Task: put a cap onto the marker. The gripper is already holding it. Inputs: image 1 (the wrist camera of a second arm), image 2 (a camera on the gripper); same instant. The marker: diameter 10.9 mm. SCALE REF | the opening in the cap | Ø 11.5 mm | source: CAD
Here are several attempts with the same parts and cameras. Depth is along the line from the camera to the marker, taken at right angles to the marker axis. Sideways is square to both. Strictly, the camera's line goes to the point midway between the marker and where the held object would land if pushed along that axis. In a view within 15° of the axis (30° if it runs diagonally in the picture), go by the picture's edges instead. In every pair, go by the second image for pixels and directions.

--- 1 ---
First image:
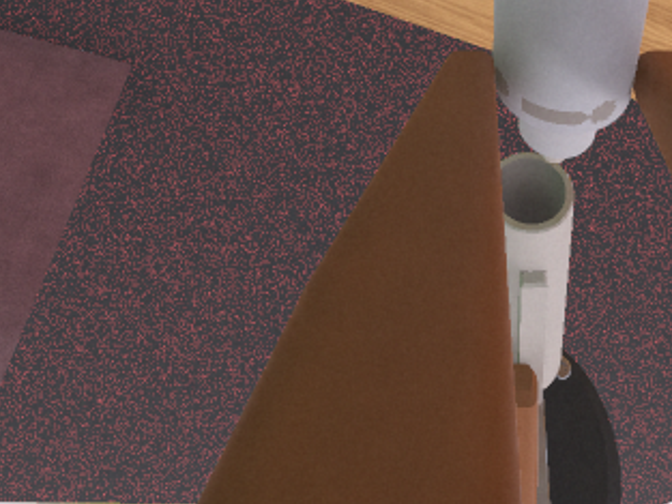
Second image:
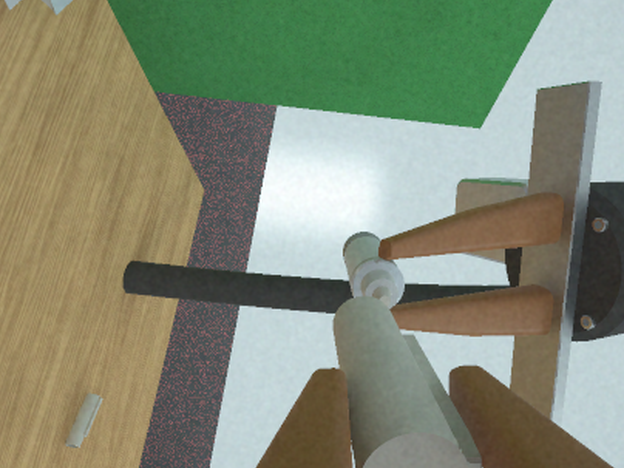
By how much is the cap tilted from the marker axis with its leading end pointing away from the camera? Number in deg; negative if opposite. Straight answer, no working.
-2
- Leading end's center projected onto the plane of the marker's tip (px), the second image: (355, 296)
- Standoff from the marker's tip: 20.6 mm

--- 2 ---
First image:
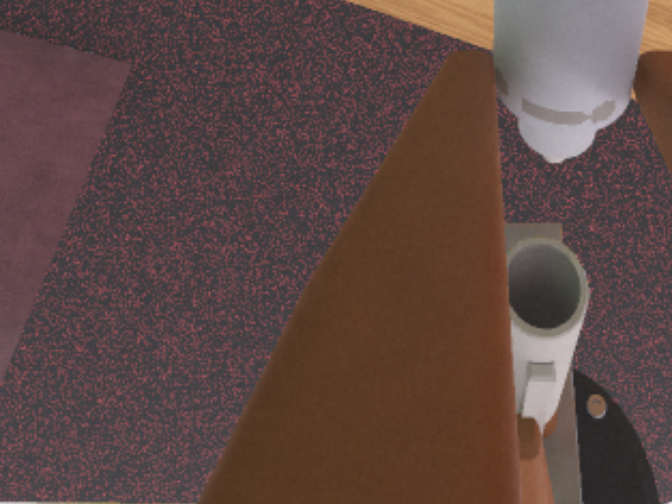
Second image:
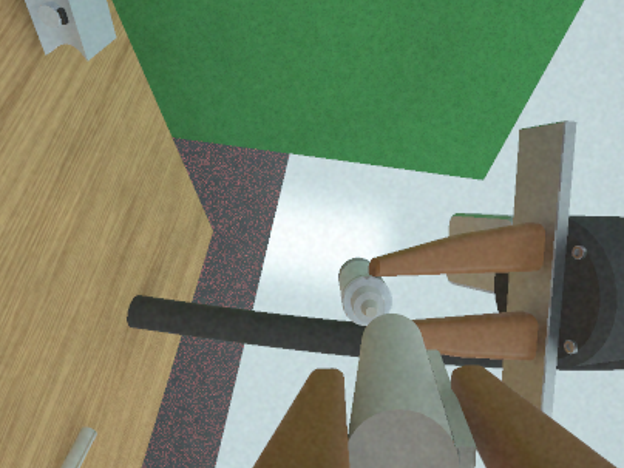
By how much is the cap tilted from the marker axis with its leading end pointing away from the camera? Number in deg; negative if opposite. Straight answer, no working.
+3
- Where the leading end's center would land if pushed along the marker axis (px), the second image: (378, 312)
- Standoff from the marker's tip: 28.7 mm
